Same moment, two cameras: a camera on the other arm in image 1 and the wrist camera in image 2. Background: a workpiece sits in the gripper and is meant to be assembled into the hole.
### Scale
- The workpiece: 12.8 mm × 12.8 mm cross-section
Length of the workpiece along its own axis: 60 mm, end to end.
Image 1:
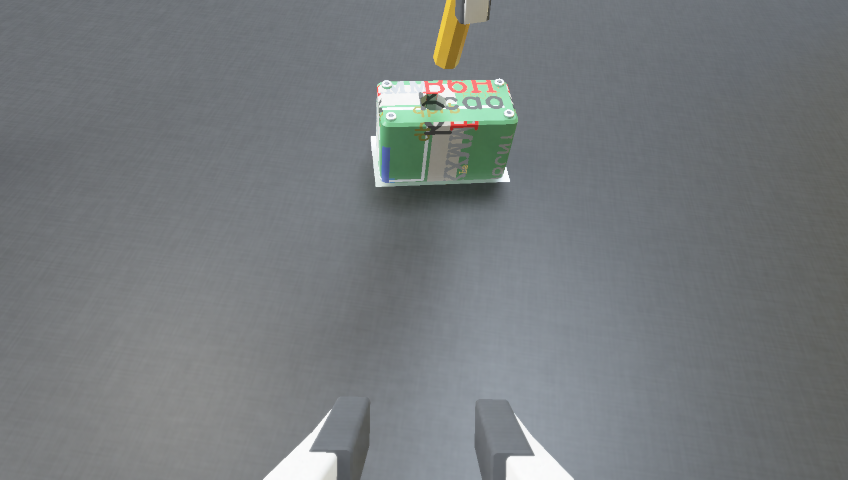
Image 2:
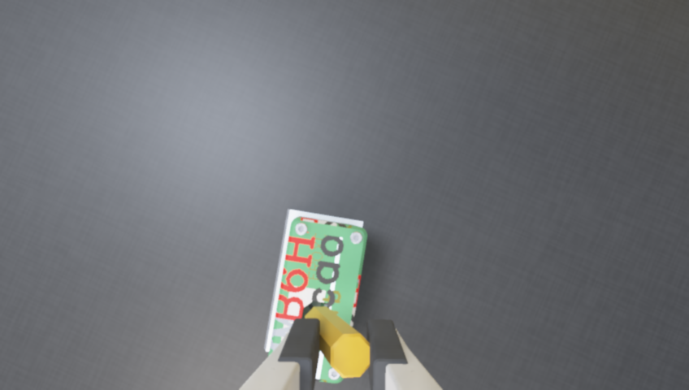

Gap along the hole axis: 27 mm
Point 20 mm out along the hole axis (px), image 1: (437, 72)
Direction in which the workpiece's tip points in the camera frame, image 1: [-0.17, 0.50, 0.85]
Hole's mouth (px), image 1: (433, 101)
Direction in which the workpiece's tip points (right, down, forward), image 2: [-0.22, 0.09, 0.97]
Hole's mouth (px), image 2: (316, 316)
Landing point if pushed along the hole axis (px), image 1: (440, 101)
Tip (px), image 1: (445, 61)
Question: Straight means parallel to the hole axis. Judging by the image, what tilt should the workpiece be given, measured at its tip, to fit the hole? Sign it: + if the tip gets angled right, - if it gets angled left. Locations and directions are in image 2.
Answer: 7°
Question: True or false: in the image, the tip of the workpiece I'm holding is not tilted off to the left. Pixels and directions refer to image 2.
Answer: False
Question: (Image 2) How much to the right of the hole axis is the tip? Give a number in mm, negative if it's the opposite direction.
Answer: 0
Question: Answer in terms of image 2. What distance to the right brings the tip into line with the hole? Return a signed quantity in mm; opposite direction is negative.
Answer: 0
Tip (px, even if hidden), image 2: (319, 321)
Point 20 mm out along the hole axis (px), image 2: (318, 326)
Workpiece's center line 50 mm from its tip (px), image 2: (345, 348)
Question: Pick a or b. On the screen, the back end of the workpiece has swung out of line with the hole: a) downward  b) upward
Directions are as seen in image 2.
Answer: b
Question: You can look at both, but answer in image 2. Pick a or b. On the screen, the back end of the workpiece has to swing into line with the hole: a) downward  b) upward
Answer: a
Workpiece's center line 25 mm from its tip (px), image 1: (455, 22)
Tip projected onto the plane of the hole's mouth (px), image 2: (317, 308)
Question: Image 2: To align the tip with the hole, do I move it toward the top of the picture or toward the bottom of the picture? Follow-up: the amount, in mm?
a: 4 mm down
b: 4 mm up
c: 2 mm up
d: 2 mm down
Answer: a
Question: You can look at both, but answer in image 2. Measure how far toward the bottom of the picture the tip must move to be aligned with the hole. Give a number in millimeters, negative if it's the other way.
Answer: 4
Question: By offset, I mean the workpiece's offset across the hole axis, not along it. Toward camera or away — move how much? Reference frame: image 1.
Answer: 1 mm toward the camera.
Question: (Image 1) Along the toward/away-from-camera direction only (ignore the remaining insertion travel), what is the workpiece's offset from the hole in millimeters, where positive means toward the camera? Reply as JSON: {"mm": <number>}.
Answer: {"mm": -1}
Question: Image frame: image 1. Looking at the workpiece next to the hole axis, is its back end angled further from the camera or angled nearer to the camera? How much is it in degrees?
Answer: Nearer, 6°
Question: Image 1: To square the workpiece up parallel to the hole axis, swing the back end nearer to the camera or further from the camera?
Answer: Further
